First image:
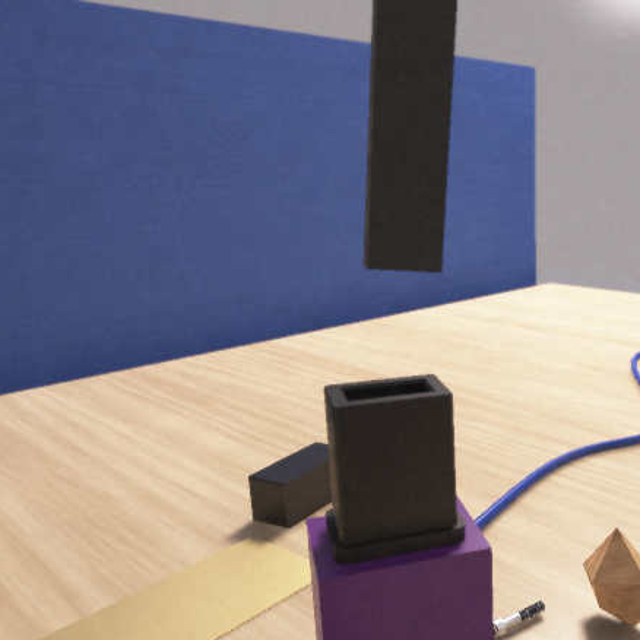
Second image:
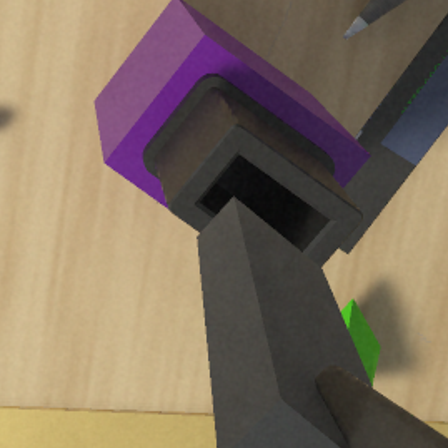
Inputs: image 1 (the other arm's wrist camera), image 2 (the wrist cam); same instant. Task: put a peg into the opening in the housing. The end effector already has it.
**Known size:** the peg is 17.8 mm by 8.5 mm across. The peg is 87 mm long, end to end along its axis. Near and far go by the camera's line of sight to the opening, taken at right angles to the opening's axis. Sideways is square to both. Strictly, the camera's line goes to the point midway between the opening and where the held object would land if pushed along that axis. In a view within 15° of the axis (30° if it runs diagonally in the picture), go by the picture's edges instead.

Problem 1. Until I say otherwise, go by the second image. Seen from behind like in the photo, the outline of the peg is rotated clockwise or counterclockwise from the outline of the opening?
clockwise
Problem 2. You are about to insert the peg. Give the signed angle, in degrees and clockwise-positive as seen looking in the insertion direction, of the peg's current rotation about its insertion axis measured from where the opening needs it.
+3°
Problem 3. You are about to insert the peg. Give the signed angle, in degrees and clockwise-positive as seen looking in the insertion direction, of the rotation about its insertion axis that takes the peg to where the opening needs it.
-3°
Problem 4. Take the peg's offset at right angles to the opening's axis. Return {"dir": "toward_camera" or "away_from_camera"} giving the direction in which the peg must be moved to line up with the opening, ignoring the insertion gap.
{"dir": "away_from_camera"}
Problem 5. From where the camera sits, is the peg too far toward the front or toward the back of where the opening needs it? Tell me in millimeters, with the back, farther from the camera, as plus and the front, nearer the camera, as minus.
-4.3 mm
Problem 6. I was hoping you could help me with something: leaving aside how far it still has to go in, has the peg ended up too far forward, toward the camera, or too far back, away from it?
forward
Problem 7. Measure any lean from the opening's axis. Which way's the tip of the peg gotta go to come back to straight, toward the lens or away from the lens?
Toward
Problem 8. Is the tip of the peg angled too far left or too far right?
Too far right
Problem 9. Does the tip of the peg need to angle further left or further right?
Further left
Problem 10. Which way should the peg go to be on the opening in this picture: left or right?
right
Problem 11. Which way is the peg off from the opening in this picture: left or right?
left
